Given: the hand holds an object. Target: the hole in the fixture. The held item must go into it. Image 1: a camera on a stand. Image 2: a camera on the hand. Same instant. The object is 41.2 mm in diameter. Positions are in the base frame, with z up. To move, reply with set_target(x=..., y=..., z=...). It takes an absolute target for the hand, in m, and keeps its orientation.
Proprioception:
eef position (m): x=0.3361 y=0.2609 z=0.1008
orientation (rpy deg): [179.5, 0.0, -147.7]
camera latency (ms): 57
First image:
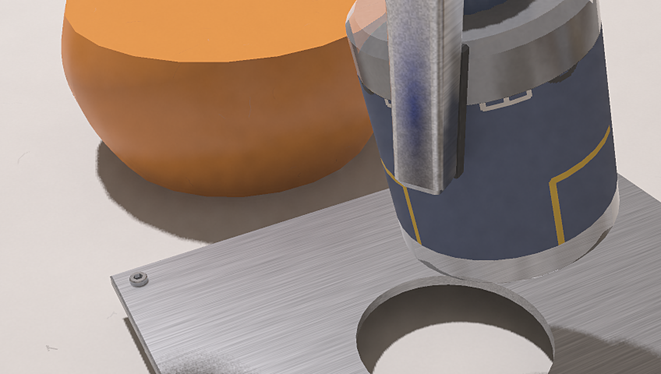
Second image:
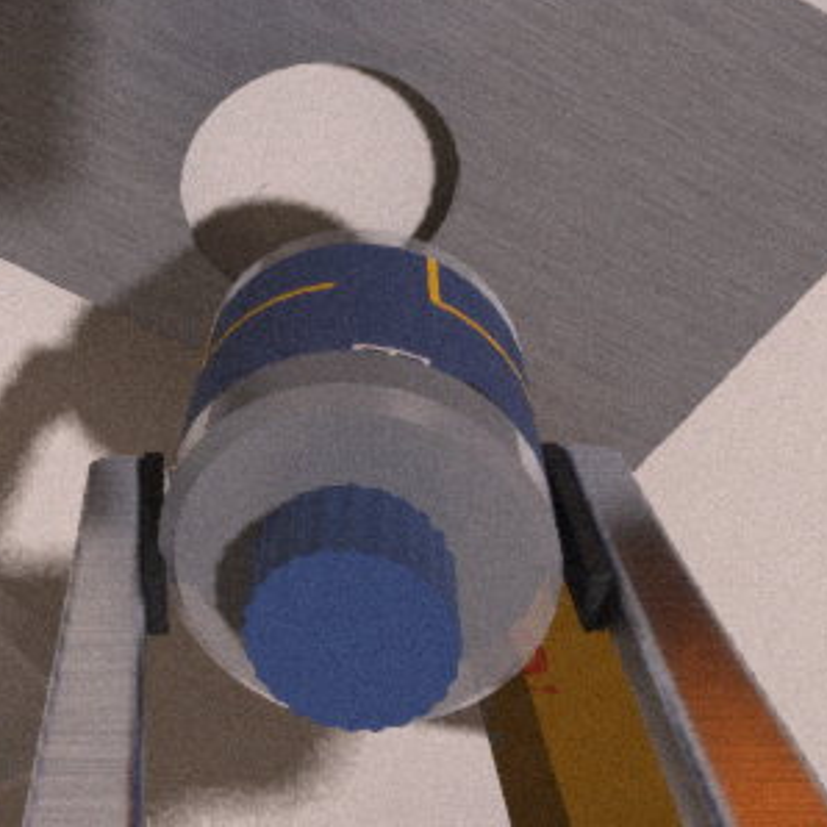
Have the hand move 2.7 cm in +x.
set_target(x=0.3631, y=0.2609, z=0.1008)
